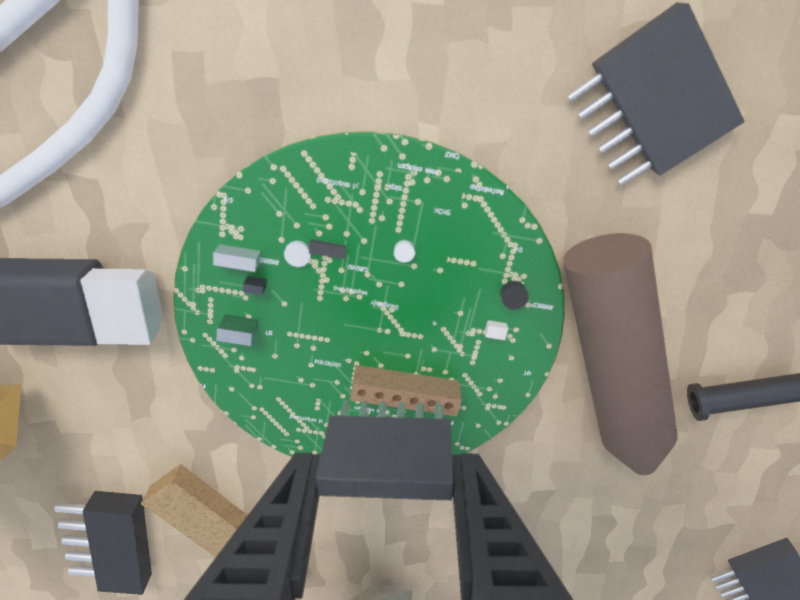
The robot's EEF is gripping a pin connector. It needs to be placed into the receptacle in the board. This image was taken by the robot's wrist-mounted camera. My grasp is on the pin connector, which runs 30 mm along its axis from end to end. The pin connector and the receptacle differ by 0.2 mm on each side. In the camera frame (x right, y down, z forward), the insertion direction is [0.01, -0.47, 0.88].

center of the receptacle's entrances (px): (405, 400)
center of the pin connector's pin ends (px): (392, 404)
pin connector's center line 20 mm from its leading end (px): (387, 457)
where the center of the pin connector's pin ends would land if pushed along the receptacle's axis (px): (392, 388)
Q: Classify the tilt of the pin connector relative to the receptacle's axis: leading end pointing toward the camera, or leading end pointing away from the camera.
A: toward
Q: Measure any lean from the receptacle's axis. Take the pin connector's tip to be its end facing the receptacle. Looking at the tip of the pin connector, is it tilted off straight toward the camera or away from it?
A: Toward
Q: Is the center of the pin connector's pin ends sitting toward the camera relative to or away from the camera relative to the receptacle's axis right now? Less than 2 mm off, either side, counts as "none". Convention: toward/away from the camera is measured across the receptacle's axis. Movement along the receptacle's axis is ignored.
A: toward
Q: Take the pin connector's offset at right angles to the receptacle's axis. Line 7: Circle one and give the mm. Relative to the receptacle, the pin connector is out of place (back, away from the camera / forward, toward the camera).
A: Forward, toward the camera, 4.1 mm
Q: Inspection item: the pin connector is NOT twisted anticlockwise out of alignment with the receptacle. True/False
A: False
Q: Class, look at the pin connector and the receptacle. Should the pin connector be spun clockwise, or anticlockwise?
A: clockwise
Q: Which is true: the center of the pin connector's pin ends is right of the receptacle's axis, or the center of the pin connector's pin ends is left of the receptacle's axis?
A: left
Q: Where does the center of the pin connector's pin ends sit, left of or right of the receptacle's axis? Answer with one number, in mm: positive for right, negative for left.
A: -3.8
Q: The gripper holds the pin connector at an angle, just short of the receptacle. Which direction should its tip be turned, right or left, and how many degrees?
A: Left, 2 degrees
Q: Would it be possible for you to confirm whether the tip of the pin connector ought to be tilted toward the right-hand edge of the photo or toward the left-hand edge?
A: It ought to be tilted toward the left-hand edge.
